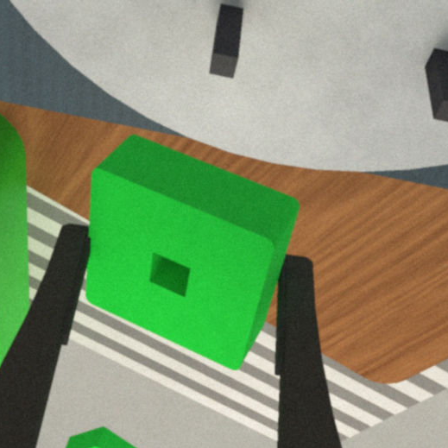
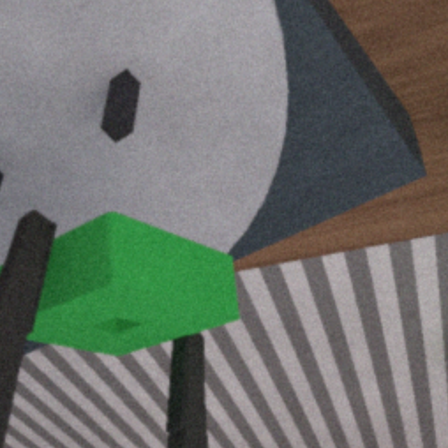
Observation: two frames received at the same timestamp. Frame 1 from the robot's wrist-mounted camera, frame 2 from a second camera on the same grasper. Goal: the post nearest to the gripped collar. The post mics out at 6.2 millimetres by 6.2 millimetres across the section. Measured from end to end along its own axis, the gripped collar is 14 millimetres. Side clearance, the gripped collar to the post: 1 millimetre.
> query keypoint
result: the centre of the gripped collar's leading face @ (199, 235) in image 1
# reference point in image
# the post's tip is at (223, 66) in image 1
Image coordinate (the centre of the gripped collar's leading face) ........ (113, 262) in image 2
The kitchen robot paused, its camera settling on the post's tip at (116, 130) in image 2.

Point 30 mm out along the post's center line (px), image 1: (213, 147)
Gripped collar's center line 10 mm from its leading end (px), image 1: (178, 263)
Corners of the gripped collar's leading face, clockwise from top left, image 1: (129, 131), (302, 199), (263, 329), (117, 263)
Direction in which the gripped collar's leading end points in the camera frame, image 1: [0.44, -0.57, 0.70]
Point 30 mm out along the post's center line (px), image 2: (102, 209)
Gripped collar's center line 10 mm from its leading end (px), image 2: (115, 307)
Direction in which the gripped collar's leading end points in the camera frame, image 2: [-0.06, -0.94, 0.34]
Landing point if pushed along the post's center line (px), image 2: (135, 118)
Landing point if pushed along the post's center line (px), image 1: (218, 86)

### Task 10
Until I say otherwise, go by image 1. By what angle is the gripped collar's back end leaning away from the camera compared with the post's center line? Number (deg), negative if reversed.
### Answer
-8.6

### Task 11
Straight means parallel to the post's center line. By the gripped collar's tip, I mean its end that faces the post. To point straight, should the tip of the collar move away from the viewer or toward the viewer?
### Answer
toward

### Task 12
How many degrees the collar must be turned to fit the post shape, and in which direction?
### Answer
4.0° clockwise

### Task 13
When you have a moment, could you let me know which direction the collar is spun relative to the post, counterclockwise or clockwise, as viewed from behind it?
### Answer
Counterclockwise

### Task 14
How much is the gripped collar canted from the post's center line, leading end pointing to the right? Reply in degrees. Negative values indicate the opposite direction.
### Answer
20.5

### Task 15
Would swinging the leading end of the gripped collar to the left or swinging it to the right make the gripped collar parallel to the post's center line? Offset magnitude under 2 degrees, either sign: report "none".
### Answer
Left

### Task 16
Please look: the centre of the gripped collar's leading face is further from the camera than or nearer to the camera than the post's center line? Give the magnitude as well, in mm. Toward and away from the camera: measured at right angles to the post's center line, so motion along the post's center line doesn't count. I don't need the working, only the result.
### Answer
6.4 mm further

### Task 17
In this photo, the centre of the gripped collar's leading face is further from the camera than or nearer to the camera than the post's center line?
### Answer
Further

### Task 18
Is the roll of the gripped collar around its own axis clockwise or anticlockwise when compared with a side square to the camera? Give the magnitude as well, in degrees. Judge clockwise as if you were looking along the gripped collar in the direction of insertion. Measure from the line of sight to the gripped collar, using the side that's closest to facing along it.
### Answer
19.7 degrees anticlockwise
